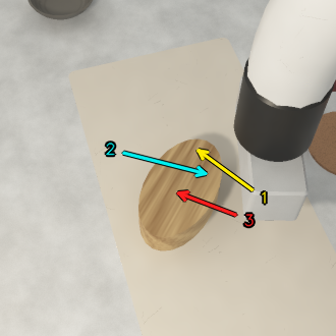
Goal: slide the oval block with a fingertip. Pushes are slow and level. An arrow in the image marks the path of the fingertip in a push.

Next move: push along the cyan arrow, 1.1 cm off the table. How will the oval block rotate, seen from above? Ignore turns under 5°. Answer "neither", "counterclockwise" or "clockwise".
clockwise
